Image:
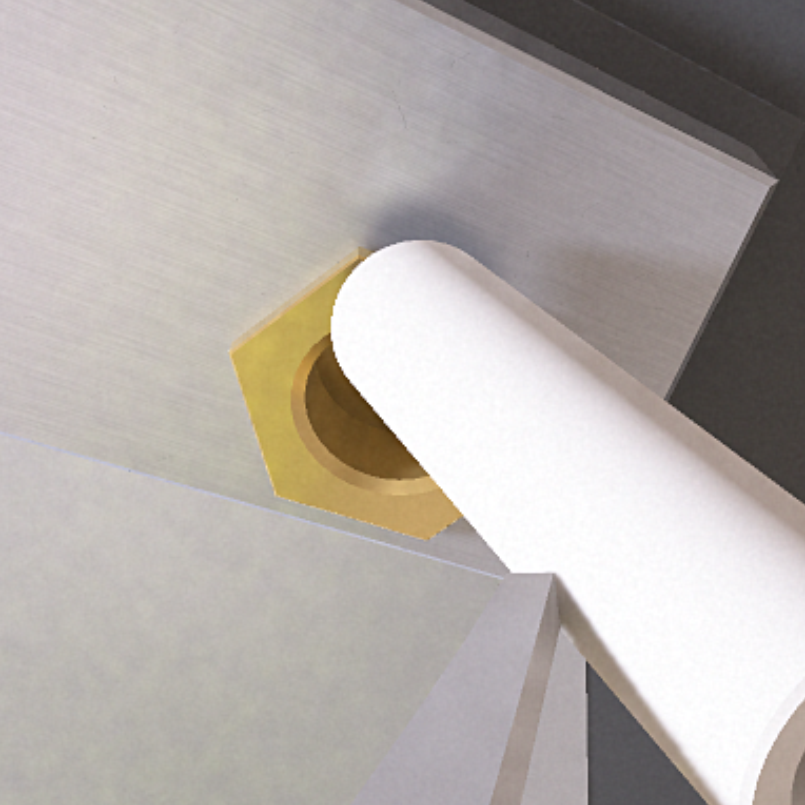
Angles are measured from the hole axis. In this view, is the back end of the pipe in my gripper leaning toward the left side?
No
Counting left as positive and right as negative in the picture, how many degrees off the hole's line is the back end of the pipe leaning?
-20°
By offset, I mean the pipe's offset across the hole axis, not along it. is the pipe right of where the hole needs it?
yes
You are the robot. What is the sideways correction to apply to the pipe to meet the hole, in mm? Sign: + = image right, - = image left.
-3 mm
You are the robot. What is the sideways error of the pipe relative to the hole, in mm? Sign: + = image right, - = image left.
+3 mm
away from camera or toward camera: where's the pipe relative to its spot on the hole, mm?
toward camera, 18 mm
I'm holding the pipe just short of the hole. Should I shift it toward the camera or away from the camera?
I should shift it away from the camera.
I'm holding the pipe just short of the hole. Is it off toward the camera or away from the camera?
It's off toward the camera.
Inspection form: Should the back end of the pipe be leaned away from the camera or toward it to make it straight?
The back end should be leaned 5° away from the camera.
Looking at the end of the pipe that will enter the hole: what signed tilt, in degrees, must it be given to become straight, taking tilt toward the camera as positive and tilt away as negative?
5°
